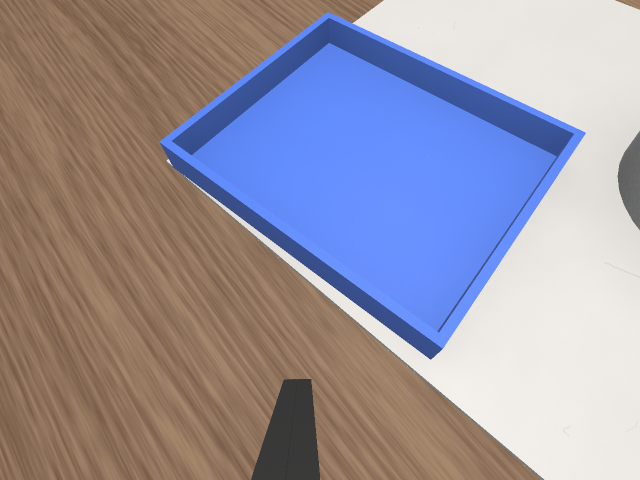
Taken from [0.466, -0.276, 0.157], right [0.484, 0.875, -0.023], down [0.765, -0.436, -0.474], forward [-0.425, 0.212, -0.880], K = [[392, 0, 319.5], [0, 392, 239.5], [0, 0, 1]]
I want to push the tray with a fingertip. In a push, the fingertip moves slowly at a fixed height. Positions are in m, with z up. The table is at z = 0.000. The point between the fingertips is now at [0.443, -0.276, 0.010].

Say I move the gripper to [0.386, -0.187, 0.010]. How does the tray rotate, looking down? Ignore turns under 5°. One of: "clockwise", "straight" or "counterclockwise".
counterclockwise

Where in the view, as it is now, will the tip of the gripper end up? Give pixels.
[411, 173]

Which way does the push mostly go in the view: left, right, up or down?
up

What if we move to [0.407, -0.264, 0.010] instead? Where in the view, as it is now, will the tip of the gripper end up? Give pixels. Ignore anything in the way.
[283, 286]

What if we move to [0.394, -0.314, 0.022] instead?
[139, 310]

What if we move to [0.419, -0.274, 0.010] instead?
[274, 324]
